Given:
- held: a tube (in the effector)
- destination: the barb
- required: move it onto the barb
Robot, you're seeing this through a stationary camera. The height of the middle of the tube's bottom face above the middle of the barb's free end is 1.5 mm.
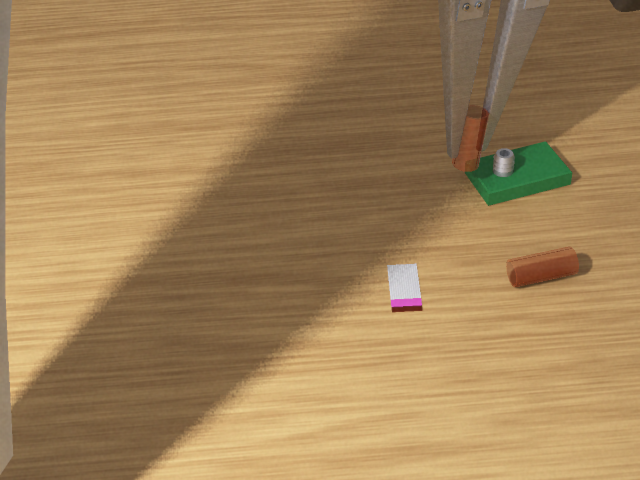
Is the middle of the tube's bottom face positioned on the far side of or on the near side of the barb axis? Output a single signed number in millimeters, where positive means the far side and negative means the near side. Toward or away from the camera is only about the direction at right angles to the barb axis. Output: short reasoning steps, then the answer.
Leading end at (465, 164), barb at (504, 153)
Gap along the axis ≈ 1.5 mm
Pushed straight on, it lands at (465, 166)
Its miss has a component of 15.2 px to the near side
Scale that way ≈ 0.97 px/mm
Offset = 15.2 / 0.97 = 15.7 mm
Answer: -15.7

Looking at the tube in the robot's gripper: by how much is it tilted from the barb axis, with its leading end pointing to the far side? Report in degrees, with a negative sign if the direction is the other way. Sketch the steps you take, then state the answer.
If it were straight, the tube would be seen about 52° from end-on
It's seen about 57° from end-on
Its back end leans 57 - 52 = 5° to the far side, so its leading end points to the near side
Answer: -5

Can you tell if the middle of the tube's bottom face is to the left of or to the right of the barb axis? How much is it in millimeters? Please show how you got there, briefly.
Leading end at (465, 164), barb at (504, 153)
Gap along the axis ≈ 1.5 mm
Pushed straight on, it lands at (465, 166)
Its miss has a component of 38.6 px left
Scale that way ≈ 1.6 px/mm
Offset = 38.6 / 1.6 = 24.1 mm
Answer: 24.1 mm left
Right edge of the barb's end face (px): (513, 153)
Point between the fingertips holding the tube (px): (466, 153)
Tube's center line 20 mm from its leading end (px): (470, 137)
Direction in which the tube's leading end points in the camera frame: [-0.07, 0.78, 0.62]
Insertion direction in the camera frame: [0.05, 0.74, 0.67]
